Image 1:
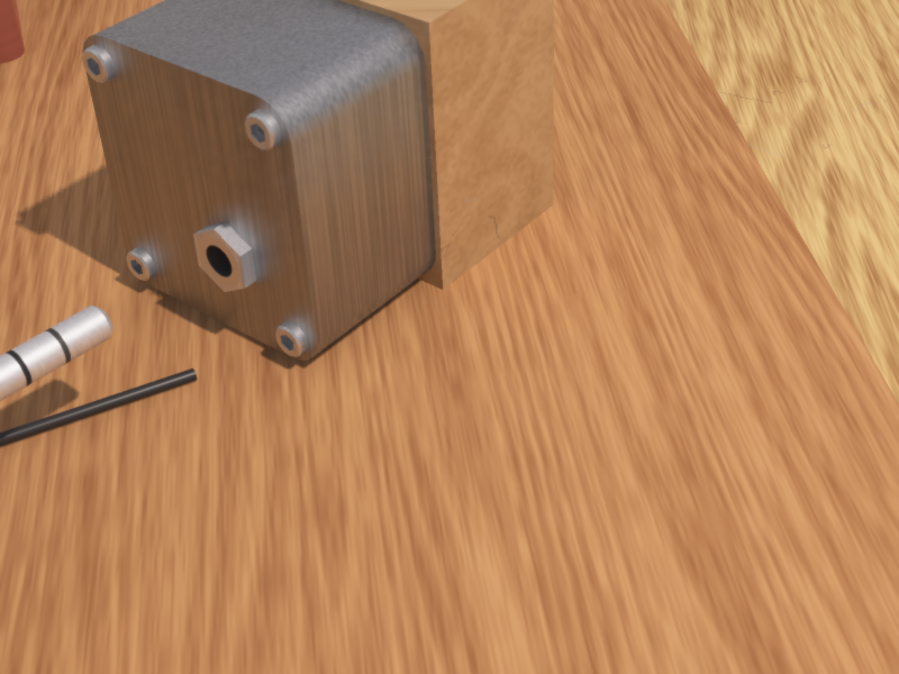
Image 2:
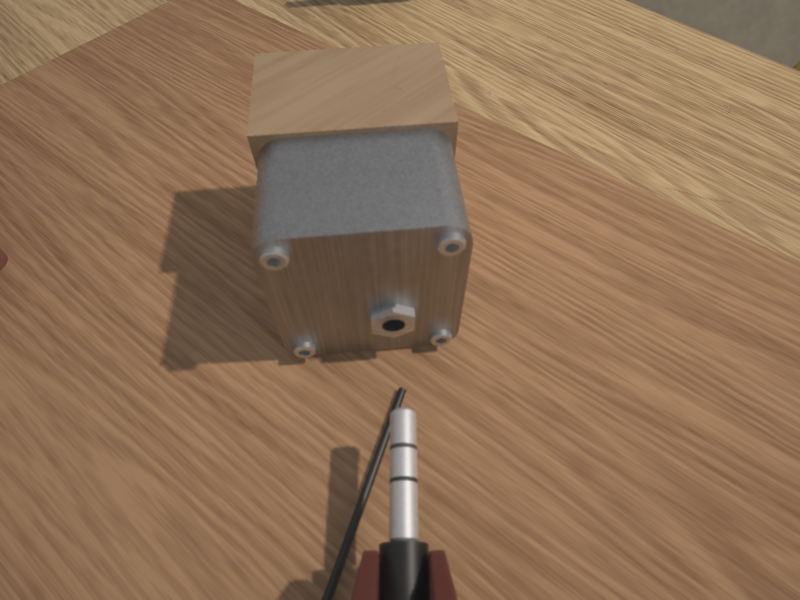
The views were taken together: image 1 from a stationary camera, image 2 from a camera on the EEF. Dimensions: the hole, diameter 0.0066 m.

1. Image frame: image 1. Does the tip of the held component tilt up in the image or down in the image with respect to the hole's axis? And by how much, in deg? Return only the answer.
Down, 3°
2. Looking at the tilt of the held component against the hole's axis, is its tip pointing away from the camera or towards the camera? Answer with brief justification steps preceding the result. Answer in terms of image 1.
If it were straight, the held component would be seen about 64° from end-on
It's seen about 68° from end-on
Its rear end leans 68 - 64 = 4° away from the camera, so its tip points towards the camera
=> Towards
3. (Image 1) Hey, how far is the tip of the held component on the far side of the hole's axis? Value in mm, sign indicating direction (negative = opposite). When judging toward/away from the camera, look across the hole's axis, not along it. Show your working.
Image 1: tip at (104, 319), hole at (219, 261)
Image 2: tip at (403, 410), hole at (393, 325)
Let g be the gap along the axis, d the offset away from image 1's camera, and s the offset downward in image 1
s ≈ -2.3 mm
In image 1 it looks 21.4 mm out along the axis: 0.86 g + 0.52 d = 21.4
In image 2 it looks 0.1 mm across the axis (right is positive): -0.78 d + 0.62 s = 0.1
Solving: g = 26.1 mm, d = -2.0 mm
=> -2.0
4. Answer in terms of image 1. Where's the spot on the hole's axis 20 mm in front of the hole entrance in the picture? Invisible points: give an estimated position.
(135, 315)
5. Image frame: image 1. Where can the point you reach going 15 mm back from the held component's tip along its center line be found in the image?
(28, 362)
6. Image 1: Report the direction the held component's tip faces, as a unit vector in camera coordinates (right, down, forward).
[0.69, -0.47, 0.54]
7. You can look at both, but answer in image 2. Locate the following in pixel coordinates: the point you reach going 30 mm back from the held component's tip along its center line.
(403, 544)
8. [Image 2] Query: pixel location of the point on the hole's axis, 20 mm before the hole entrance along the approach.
(400, 392)
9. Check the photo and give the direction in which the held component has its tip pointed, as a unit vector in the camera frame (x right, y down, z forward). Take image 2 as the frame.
[0.00, -0.84, 0.55]
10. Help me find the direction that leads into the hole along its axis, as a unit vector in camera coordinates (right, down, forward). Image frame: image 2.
[-0.10, -0.83, 0.56]
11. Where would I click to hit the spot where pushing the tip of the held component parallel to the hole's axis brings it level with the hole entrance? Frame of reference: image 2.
(393, 319)
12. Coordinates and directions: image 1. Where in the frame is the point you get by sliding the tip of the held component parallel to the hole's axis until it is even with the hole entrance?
(216, 247)
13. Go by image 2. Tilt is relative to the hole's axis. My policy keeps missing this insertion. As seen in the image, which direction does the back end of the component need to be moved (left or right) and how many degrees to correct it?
Right, 5 degrees
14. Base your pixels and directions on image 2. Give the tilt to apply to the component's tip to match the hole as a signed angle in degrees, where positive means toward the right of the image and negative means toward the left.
-5°
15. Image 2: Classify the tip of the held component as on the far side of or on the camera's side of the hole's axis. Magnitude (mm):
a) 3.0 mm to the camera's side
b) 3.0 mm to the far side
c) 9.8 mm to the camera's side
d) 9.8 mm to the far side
a
